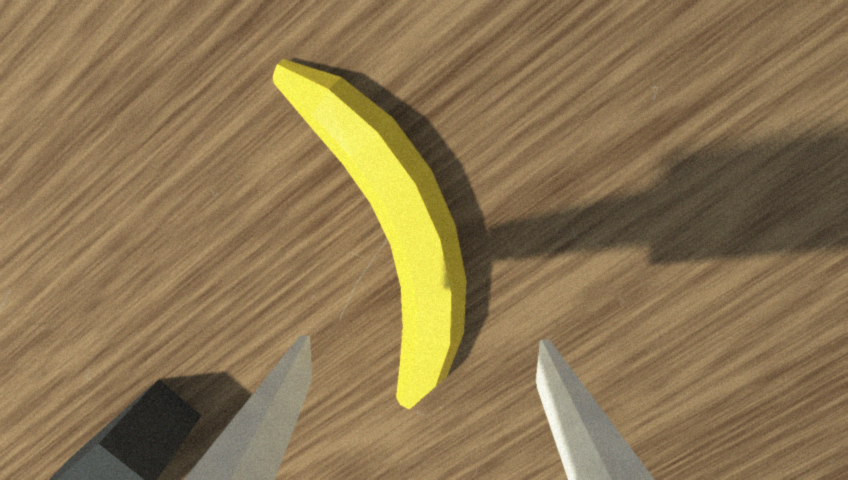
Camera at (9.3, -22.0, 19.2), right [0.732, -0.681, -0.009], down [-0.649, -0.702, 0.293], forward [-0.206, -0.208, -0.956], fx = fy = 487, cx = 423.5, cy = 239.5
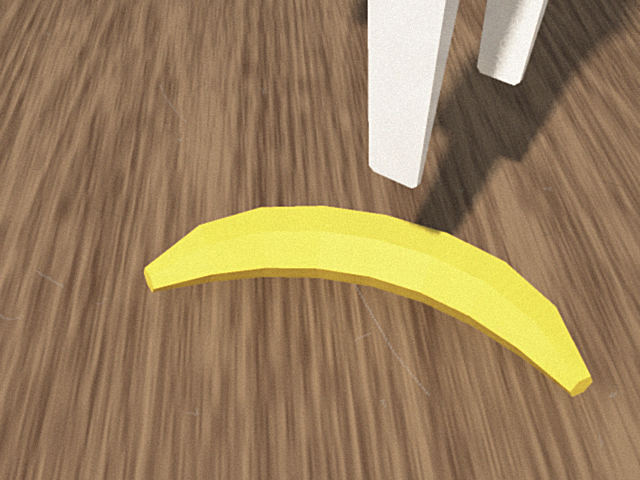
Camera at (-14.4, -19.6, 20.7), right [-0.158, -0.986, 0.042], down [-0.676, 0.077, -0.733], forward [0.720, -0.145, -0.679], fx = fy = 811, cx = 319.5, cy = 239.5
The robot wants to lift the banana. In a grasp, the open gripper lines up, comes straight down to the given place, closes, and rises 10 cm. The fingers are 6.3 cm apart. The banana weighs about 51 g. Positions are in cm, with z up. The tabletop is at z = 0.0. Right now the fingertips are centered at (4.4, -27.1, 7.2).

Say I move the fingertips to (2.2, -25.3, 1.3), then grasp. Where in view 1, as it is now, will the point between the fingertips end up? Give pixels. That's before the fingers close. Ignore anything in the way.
(352, 284)

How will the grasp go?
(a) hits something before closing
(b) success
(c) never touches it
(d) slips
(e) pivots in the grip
a

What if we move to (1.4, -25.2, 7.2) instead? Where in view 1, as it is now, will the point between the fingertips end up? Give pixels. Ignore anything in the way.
(299, 378)

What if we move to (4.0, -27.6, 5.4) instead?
(426, 348)

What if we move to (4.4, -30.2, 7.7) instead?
(500, 440)

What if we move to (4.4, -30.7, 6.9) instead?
(505, 429)
